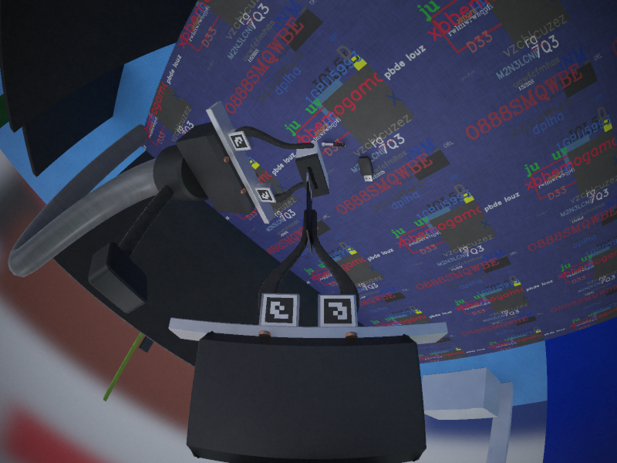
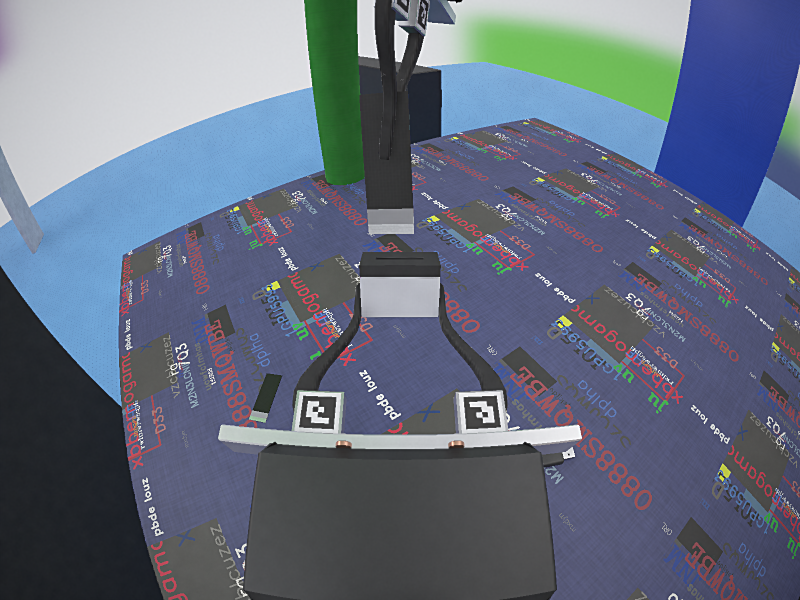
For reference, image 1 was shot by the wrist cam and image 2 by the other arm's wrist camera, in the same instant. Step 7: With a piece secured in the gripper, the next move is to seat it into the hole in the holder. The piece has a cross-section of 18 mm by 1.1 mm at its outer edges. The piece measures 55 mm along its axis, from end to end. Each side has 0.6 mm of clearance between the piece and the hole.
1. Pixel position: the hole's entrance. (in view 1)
[313, 178]
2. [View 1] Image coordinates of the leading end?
[309, 184]
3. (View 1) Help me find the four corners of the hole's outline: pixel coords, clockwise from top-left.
[307, 167], [310, 166], [318, 188], [315, 189]
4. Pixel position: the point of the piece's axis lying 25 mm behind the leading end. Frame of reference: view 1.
[309, 207]
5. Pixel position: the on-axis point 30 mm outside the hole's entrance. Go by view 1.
[313, 206]
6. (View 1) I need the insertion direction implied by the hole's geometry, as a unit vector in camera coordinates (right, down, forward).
[0.01, -0.70, 0.71]
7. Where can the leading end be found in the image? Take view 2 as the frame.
[391, 233]
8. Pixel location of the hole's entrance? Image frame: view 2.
[400, 258]
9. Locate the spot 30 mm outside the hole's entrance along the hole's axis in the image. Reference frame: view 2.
[400, 185]
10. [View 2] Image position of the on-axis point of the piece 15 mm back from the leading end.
[389, 196]
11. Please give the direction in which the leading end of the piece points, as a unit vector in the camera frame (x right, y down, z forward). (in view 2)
[0.05, 0.90, 0.44]
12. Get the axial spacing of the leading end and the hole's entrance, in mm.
11.0
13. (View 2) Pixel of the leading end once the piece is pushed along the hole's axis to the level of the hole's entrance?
[391, 259]
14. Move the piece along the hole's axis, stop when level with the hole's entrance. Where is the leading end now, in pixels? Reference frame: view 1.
[309, 175]
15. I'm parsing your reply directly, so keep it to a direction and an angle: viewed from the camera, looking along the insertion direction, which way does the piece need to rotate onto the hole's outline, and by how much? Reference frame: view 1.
counterclockwise 8°
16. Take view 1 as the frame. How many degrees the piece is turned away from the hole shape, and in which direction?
8° clockwise
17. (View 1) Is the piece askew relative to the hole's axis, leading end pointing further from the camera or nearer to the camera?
further
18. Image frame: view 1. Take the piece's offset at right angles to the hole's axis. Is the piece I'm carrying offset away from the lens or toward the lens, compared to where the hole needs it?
It's offset toward the lens.
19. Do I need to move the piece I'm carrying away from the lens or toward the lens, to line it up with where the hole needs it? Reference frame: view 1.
I need to move it away from the lens.
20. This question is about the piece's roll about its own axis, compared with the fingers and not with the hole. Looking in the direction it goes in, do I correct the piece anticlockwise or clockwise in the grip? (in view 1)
clockwise
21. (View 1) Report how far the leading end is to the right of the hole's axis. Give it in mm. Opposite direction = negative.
-2.3
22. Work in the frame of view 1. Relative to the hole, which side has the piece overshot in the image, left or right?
Left
